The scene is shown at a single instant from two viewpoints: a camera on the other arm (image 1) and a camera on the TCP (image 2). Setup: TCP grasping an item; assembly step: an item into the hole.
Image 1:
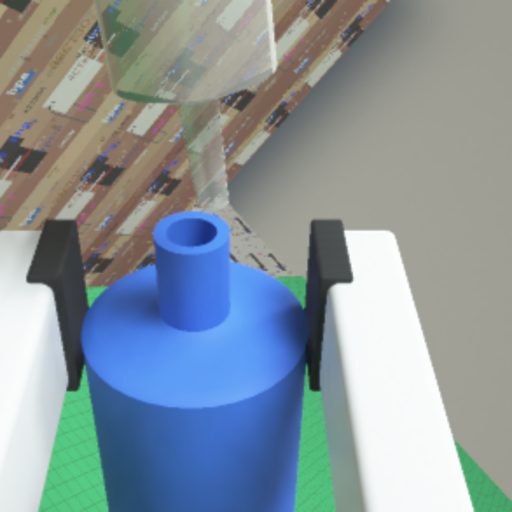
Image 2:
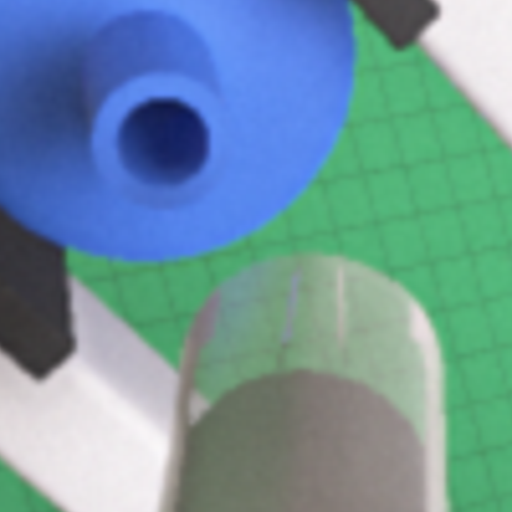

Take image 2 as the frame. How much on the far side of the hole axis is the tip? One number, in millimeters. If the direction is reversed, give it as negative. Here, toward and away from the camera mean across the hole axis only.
10
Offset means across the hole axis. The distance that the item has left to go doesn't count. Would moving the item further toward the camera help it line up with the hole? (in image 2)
Yes
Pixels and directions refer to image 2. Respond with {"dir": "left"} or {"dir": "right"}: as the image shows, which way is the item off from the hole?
{"dir": "right"}
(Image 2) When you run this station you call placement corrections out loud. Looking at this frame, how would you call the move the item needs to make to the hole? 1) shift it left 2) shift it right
1
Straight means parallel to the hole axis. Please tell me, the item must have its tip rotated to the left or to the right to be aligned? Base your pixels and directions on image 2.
To the left.
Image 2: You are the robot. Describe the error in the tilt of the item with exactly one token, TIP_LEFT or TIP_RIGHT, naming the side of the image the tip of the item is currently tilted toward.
TIP_RIGHT
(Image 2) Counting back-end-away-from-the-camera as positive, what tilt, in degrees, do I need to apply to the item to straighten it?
3 degrees
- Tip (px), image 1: [212, 203]
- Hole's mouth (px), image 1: [191, 232]
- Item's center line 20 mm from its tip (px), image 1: [192, 64]
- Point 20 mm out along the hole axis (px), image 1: [187, 122]
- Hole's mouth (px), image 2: [163, 142]
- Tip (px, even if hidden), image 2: [318, 280]
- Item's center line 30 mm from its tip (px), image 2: [307, 443]
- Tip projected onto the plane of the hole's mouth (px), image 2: [297, 214]
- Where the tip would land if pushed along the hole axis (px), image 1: [214, 282]
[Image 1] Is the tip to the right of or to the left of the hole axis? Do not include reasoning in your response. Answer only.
Right
